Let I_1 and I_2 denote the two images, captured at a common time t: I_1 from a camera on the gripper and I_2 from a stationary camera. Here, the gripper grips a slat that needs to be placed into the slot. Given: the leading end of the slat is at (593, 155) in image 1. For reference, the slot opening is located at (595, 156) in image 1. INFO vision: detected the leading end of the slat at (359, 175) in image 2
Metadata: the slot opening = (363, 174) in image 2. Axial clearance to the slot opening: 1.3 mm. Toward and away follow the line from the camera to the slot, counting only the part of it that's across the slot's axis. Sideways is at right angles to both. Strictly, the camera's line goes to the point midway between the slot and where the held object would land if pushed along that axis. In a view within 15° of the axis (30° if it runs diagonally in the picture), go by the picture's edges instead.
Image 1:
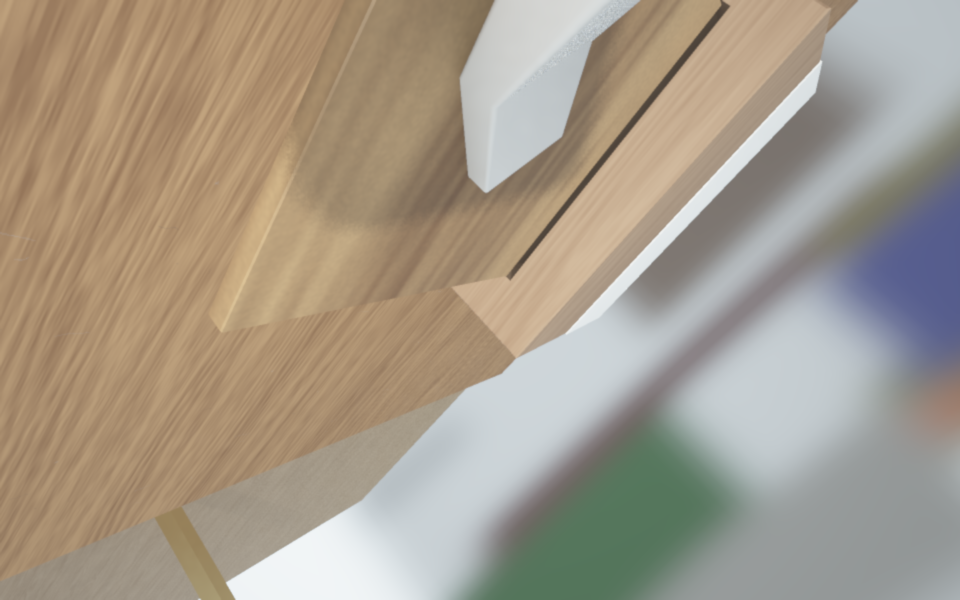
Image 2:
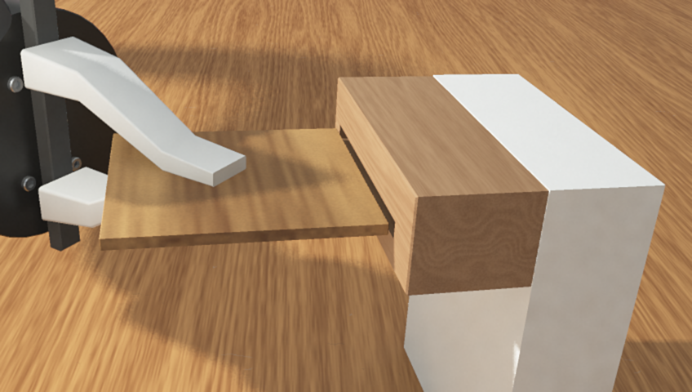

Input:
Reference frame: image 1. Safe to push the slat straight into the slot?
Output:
Yes. It's lined up and straight, so slide it straight in.
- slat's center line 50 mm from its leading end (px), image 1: (467, 113)
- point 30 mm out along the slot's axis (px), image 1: (537, 137)
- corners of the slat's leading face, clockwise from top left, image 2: (336, 128), (389, 224), (388, 235), (336, 137)
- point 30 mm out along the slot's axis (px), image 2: (264, 178)
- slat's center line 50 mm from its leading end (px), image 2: (191, 181)
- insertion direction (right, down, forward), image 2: [0.98, -0.04, 0.21]
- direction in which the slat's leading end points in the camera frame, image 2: [0.98, -0.04, 0.21]
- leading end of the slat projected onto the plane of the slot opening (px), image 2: (363, 174)
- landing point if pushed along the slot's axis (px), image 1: (595, 156)
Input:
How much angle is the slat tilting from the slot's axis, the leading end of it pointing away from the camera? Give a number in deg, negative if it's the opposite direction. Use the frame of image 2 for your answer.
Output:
0
